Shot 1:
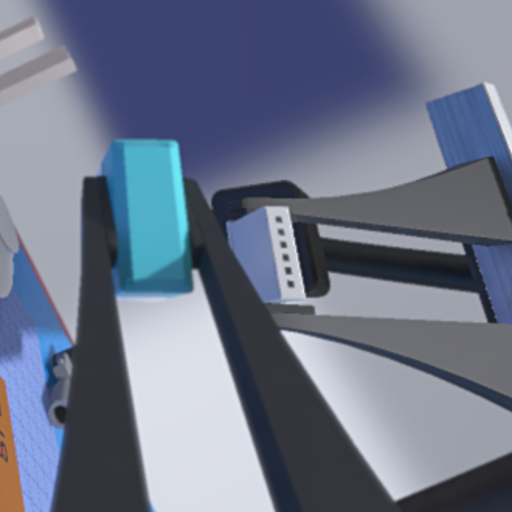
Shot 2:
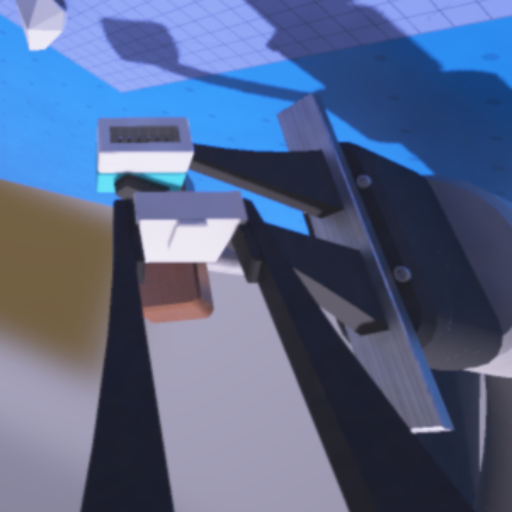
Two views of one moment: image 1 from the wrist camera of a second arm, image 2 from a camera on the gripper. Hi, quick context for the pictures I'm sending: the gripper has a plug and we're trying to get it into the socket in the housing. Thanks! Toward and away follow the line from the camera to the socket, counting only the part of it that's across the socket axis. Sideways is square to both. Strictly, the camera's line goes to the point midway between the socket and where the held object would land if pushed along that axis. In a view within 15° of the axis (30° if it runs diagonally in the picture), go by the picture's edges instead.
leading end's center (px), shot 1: [284, 251]
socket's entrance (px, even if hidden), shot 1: [126, 234]
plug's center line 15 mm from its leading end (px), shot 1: [256, 260]
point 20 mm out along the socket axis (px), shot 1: [110, 248]
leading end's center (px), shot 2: [171, 250]
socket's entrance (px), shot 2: [144, 134]
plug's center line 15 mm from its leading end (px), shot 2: [182, 222]
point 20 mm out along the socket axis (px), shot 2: [153, 87]
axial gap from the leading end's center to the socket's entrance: 3.9 mm
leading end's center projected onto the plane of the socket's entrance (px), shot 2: [168, 257]
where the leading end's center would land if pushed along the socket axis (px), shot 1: [293, 248]

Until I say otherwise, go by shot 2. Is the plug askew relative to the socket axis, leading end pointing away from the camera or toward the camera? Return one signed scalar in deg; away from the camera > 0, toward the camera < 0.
0

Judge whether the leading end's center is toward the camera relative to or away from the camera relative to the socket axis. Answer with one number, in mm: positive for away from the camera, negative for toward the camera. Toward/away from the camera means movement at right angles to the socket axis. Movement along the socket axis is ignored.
-30.0

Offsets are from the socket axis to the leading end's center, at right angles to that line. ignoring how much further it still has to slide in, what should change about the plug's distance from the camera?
make it farther

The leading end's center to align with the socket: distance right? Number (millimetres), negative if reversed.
-13.0

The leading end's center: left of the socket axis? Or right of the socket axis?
right

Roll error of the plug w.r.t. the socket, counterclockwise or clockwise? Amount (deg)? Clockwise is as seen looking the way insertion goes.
0°

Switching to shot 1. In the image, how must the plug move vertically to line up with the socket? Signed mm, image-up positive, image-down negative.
+15.7 mm

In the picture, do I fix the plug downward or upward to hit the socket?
Fix it upward in the picture.
